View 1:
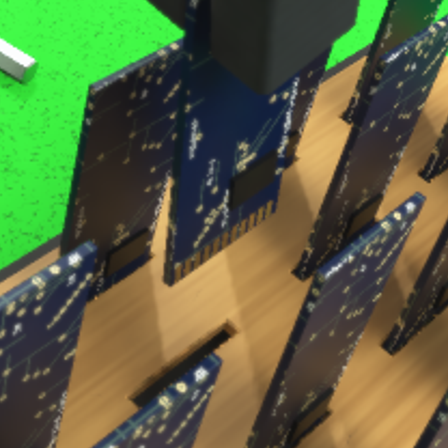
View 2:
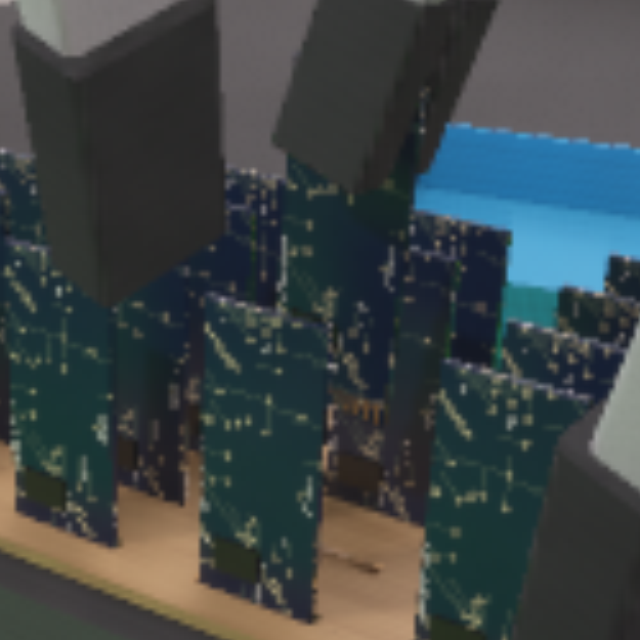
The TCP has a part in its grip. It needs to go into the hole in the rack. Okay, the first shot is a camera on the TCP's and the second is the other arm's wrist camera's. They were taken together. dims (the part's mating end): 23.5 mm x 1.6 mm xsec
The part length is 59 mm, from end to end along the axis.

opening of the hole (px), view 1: (185, 361)
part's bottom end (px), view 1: (220, 246)
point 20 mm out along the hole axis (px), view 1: (208, 288)
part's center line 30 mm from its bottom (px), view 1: (240, 100)
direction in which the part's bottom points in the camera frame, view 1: [-0.07, 0.75, 0.66]
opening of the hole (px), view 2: (320, 550)
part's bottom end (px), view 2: (328, 403)
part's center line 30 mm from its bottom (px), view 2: (343, 246)
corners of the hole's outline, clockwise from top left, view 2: (260, 533), (269, 527), (381, 567), (374, 574)
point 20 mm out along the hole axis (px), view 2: (326, 453)
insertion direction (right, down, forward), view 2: [-0.04, 0.87, 0.49]
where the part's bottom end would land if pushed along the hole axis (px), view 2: (319, 550)
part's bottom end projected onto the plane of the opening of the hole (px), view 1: (184, 360)

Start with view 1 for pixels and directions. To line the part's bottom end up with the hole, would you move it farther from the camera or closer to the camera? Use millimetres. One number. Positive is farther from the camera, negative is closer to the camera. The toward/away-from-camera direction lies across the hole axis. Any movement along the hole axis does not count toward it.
-0.2

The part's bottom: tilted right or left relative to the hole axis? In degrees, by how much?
right, 7 degrees

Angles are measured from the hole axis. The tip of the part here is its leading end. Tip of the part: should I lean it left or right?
Left.

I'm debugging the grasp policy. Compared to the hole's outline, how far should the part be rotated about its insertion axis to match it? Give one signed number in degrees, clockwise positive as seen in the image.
-2°

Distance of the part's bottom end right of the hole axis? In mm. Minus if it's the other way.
-0.2

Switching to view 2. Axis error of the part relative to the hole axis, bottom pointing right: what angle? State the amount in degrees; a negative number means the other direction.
-1
